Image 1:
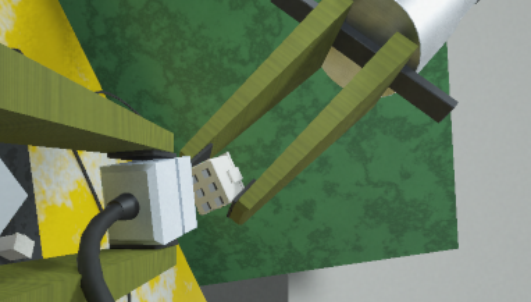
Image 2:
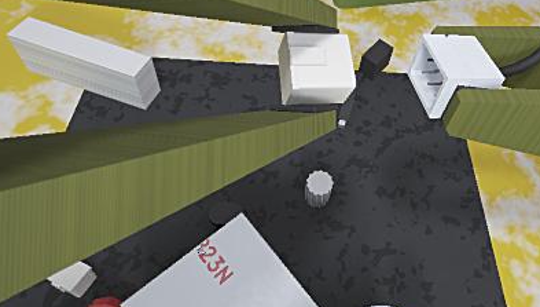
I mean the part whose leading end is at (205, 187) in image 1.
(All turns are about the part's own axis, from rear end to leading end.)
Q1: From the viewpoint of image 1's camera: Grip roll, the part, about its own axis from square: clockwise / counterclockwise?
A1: Clockwise
